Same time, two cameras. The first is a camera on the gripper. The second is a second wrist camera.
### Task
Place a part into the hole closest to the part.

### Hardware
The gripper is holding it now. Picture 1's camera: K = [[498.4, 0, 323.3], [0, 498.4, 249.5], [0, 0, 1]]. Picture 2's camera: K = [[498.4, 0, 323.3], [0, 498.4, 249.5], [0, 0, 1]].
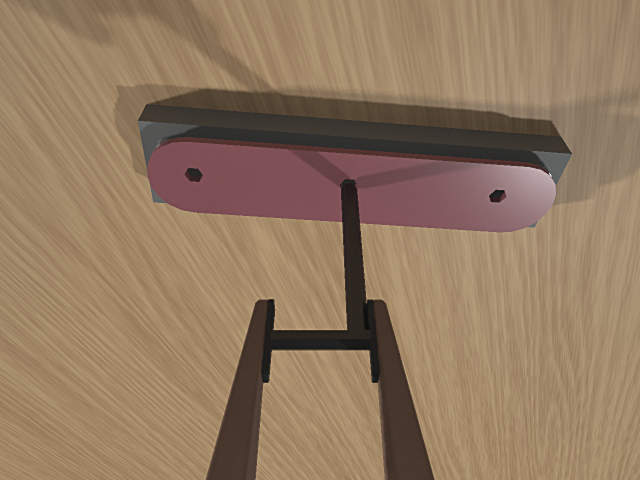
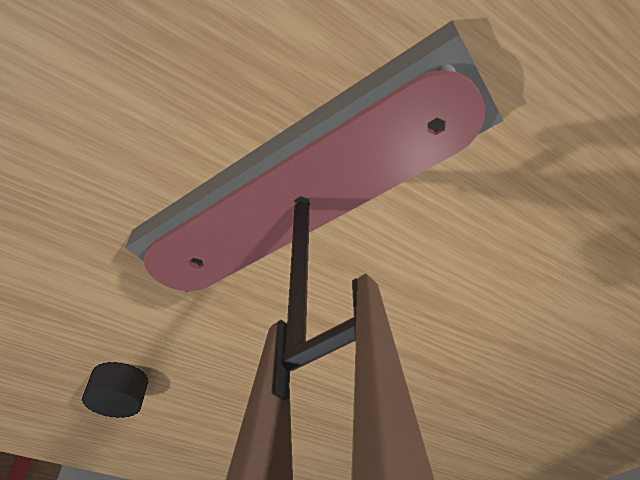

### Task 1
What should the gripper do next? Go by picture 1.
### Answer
Roll the part 4.7° clockwise, as seen from its back end. Then guide it straight in.
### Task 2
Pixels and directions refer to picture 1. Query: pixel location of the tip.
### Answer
(348, 188)
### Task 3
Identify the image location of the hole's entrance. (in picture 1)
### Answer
(348, 185)
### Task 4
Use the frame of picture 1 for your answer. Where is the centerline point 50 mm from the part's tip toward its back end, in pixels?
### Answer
(357, 318)
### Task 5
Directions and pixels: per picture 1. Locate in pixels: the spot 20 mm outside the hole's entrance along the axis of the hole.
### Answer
(351, 228)
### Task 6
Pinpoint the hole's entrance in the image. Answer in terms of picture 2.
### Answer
(301, 203)
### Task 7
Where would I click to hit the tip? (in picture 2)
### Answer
(302, 206)
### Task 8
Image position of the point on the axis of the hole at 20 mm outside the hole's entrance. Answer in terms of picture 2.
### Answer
(299, 246)
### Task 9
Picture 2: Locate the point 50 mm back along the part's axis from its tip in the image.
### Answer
(296, 336)
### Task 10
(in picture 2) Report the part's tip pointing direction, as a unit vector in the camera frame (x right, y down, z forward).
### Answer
[0.00, -0.70, 0.72]
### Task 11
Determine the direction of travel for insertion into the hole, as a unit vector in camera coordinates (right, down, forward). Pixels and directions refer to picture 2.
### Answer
[0.00, -0.70, 0.72]
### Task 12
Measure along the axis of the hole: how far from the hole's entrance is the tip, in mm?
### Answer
1.6 mm
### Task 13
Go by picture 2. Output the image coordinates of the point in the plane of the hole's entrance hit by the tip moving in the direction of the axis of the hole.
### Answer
(302, 203)
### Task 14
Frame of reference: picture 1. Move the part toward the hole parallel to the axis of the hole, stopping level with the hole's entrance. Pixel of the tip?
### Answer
(348, 185)
